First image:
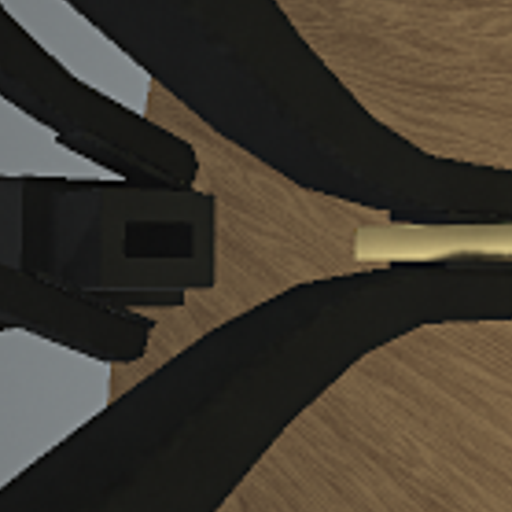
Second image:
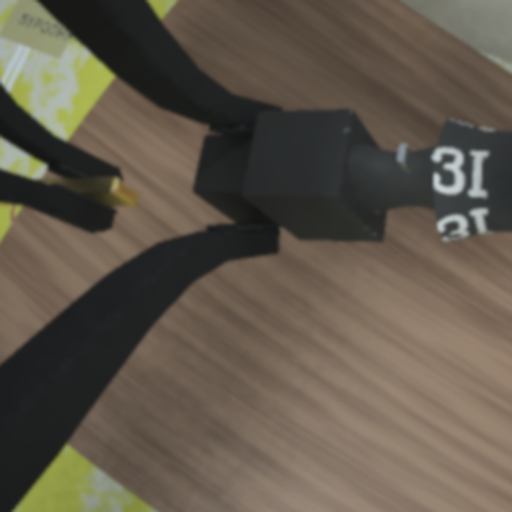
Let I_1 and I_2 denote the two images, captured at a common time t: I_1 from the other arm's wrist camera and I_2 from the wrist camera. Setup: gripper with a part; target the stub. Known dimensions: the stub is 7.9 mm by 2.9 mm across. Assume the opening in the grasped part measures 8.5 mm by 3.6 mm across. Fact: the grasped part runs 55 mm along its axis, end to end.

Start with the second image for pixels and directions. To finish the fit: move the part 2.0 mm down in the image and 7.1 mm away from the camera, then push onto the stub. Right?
No. Swing the part's rear end 3° towards the camera, pivoting on its leading end. Then make that move, and slide it straight on.

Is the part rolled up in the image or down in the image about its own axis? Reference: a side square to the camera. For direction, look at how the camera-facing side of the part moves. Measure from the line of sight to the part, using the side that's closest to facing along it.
Up

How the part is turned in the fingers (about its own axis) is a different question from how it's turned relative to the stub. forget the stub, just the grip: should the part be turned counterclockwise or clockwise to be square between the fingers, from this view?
counterclockwise
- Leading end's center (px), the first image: [159, 239]
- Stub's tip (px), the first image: [381, 244]
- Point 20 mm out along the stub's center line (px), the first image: [246, 246]
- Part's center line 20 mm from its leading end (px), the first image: [67, 247]
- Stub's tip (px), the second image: [128, 192]
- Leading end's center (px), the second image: [218, 179]
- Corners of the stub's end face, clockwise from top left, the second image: [117, 178], [141, 192], [138, 206], [114, 191]
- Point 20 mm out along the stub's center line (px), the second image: [215, 192]
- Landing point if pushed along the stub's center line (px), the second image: [103, 180]
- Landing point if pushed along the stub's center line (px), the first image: [323, 235]
